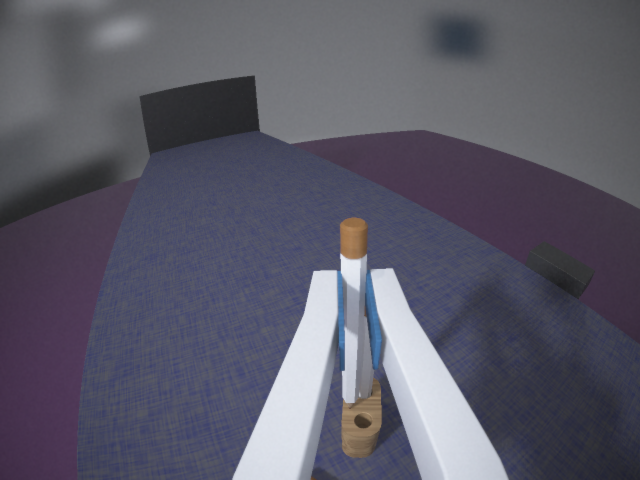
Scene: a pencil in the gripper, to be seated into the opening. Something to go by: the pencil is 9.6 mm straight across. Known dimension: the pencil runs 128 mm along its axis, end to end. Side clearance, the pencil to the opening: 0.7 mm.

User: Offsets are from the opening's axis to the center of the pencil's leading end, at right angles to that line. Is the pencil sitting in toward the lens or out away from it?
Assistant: out
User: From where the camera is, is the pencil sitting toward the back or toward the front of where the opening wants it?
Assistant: back
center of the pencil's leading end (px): (350, 408)
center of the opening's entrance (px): (363, 420)
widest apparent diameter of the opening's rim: 18 px
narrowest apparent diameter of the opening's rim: 15 px
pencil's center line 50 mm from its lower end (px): (351, 362)
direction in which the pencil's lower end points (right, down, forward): [0.04, 0.86, 0.51]
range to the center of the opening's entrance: 19.4 cm
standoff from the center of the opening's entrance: 1.2 mm
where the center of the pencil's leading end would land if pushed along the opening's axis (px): (350, 409)
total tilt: 0.0°
